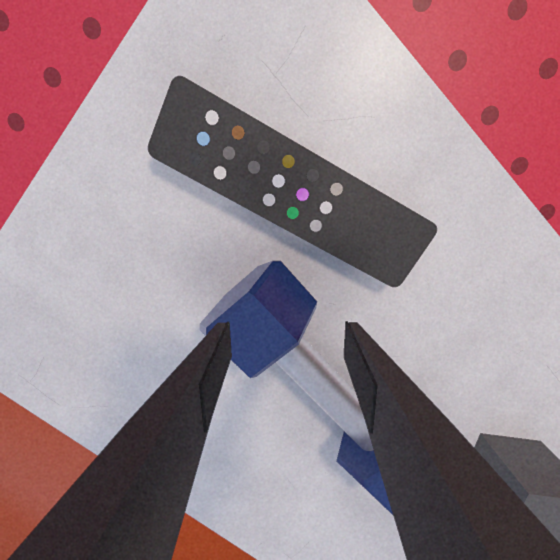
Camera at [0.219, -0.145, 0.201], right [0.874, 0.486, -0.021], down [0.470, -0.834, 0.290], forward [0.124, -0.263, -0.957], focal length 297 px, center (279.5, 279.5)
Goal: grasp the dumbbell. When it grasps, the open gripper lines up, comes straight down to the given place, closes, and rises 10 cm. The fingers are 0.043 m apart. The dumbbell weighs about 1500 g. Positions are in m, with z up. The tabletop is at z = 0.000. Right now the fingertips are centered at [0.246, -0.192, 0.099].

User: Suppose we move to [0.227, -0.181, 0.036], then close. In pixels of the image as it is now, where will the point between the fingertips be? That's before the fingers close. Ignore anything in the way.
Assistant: [268, 254]

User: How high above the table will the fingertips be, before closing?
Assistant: 0.036 m

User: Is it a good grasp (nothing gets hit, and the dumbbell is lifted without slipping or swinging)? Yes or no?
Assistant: No

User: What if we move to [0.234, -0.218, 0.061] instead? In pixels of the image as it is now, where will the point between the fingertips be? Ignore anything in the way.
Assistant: [241, 332]

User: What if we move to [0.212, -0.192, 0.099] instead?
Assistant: [207, 298]
